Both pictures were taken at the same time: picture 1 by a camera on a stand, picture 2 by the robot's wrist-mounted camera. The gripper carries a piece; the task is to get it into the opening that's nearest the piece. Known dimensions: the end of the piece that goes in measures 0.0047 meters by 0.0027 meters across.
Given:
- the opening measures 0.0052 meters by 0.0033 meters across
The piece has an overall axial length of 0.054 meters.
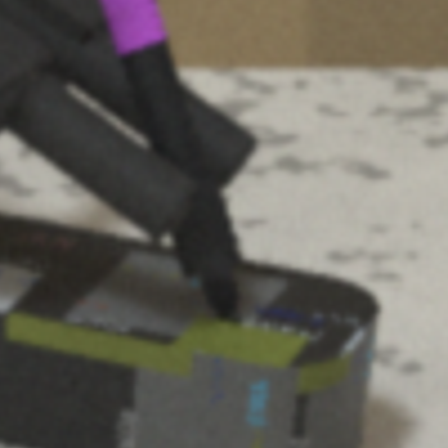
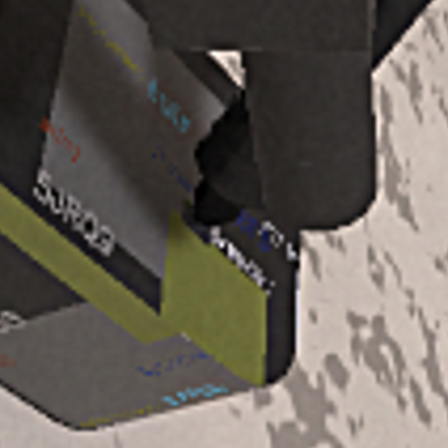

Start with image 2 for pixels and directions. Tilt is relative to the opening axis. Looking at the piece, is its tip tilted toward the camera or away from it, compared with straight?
away

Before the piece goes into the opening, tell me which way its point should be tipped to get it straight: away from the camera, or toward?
Toward

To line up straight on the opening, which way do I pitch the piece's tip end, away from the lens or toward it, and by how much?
Toward the lens, 16°

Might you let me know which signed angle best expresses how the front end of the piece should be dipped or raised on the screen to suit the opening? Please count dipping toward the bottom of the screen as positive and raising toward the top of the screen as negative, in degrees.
-25°

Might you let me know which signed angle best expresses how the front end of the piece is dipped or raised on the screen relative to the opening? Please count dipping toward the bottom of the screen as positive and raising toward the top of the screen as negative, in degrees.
+25°

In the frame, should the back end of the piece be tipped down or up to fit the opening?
down
